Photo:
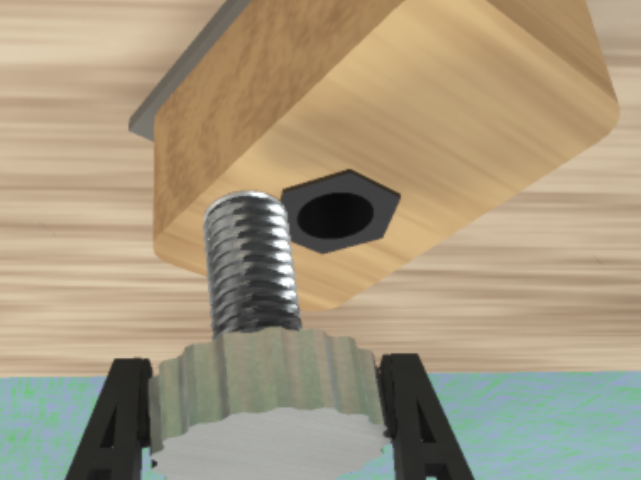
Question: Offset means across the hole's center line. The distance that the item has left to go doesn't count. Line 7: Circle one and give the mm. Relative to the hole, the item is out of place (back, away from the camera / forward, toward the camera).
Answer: Forward, toward the camera, 23 mm
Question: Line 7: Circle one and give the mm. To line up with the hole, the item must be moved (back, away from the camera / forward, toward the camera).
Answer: Back, away from the camera, 23 mm
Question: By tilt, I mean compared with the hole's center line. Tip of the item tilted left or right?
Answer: Left
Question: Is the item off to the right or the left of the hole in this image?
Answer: The left
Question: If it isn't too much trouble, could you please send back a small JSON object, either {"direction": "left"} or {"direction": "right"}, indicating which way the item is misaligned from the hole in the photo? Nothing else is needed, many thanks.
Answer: {"direction": "left"}
